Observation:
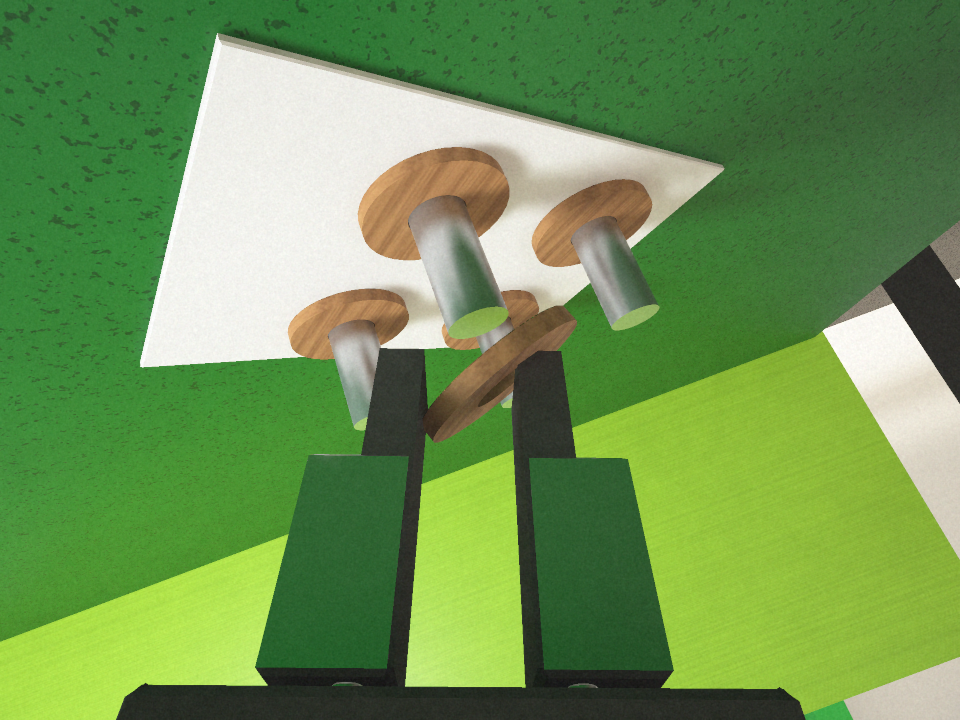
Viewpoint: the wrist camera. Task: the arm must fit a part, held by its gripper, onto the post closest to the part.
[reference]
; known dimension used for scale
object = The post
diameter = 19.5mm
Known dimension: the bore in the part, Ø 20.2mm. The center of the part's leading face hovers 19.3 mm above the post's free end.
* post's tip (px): (478, 323)
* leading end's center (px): (493, 367)
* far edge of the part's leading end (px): (495, 383)
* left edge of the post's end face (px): (448, 334)
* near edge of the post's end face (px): (474, 311)
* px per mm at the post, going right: 3.3
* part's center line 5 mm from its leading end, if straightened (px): (499, 384)
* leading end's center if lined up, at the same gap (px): (500, 380)
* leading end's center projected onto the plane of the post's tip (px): (470, 307)
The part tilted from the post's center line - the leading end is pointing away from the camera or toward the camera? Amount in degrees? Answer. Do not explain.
toward, 8°
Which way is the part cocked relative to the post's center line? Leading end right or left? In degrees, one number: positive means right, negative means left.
-19
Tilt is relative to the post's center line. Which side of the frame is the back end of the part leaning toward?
Right
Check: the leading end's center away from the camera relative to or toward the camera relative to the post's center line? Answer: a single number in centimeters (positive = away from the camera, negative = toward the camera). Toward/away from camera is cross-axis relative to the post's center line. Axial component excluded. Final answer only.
-1.32
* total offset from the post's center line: 1.32 cm
